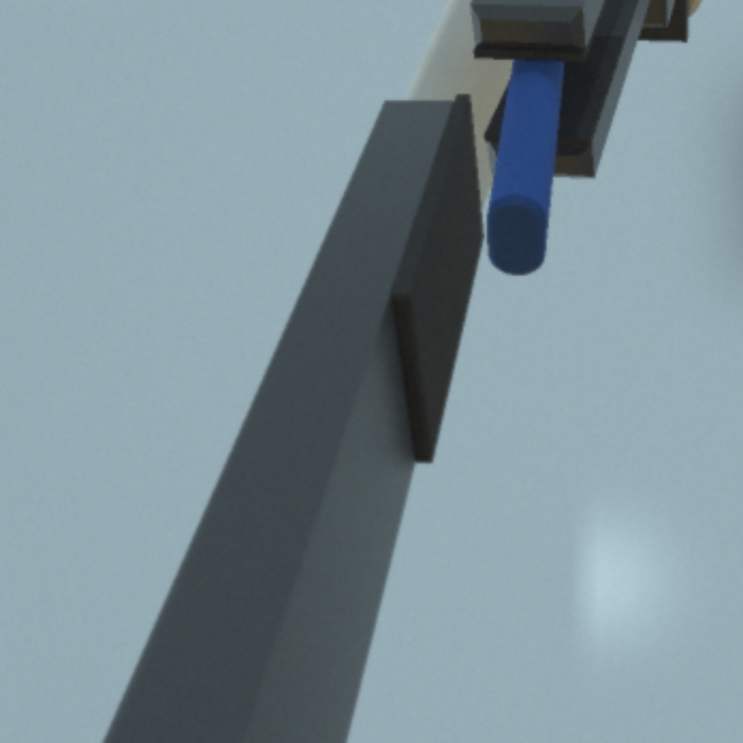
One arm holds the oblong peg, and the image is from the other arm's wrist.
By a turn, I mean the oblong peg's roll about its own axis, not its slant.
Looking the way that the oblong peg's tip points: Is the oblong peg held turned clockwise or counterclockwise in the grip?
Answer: Counterclockwise

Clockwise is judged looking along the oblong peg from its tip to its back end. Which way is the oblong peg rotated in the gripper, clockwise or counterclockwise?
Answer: Clockwise

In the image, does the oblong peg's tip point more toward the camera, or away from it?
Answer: Toward

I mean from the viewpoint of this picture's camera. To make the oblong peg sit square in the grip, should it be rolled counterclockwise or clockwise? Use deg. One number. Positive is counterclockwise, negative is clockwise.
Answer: 5.2

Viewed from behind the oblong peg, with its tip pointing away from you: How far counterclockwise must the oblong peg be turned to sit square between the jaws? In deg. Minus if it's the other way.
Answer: -5.2
